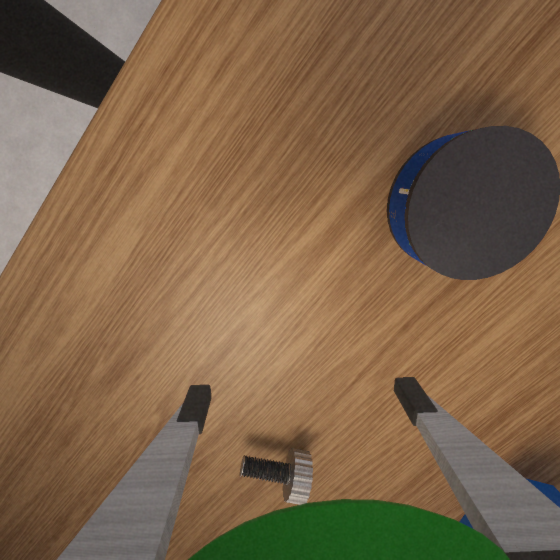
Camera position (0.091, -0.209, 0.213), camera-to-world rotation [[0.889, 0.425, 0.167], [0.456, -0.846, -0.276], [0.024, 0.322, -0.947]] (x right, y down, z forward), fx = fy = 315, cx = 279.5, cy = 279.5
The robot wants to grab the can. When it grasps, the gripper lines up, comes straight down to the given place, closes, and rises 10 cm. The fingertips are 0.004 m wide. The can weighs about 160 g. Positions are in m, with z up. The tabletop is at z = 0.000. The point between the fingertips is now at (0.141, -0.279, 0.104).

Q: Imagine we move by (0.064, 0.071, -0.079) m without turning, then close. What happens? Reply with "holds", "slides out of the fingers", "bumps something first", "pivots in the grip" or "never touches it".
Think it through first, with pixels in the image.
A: Open fingertips: (375, 260) and (495, 256)
Their height above the table: 0.025 m
Way in: a finger hits the can at (520, 254).
Answer: bumps something first
